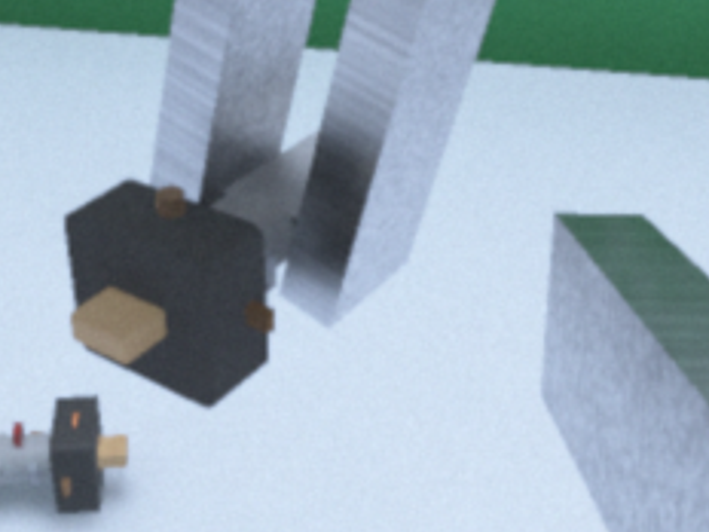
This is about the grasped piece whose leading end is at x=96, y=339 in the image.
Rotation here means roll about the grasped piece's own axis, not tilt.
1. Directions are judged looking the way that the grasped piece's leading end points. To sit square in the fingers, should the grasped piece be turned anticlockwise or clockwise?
anticlockwise

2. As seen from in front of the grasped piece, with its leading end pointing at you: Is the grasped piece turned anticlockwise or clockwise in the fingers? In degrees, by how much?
anticlockwise, 15.5 degrees

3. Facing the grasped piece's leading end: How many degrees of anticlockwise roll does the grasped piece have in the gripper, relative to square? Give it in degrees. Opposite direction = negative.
15.5

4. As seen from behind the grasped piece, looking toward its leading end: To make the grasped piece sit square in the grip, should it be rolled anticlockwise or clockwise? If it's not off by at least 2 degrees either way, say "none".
anticlockwise
